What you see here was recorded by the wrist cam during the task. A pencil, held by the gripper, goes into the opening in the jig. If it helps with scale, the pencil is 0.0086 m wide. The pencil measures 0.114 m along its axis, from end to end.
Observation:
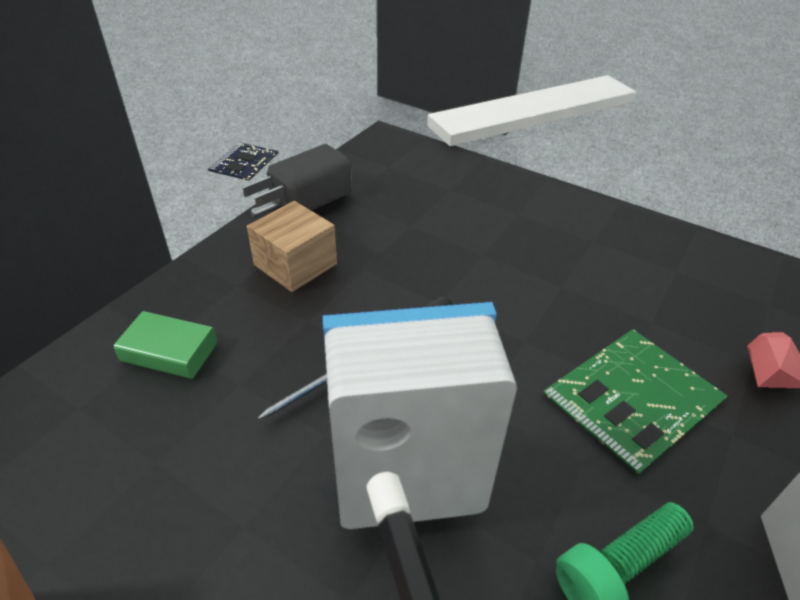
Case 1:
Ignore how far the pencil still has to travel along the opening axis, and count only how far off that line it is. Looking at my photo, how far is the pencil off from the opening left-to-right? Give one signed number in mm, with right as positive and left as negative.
-1.9 mm
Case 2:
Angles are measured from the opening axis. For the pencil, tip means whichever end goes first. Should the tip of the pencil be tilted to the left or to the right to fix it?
The tip should be tilted to the right.
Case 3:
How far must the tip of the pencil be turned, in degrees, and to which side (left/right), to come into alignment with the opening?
9 degrees, right
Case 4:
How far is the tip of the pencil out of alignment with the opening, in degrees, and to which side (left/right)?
9 degrees, left
